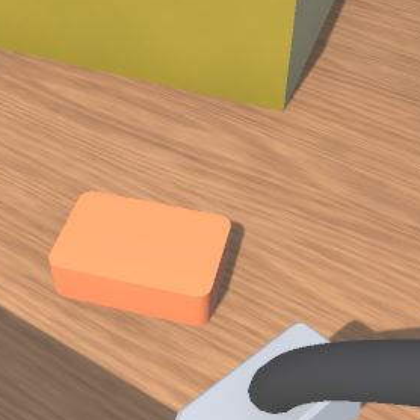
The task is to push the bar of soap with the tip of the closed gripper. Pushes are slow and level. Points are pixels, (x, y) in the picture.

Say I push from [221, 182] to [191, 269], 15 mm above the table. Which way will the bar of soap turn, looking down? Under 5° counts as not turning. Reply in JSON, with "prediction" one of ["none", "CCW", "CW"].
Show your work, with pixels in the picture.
In the picture, it goes mostly down.
The center of mass is at [142, 255].
The push's line passes right of the center of mass.
Pushing down, right of the center of mass, turns it clockwise.
Answer: {"prediction": "CW"}
